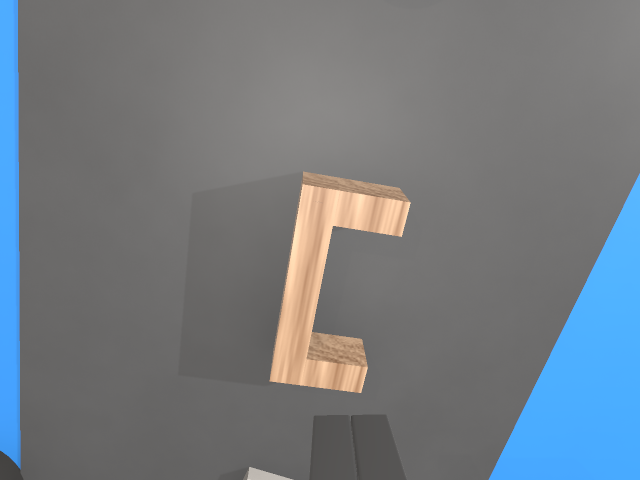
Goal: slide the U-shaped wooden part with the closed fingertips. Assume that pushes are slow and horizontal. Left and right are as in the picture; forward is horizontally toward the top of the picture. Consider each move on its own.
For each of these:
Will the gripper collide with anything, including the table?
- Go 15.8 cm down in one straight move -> Yes.
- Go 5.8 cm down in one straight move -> No.
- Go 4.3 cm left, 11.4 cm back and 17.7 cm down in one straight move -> Yes.
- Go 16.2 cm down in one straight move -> Yes.
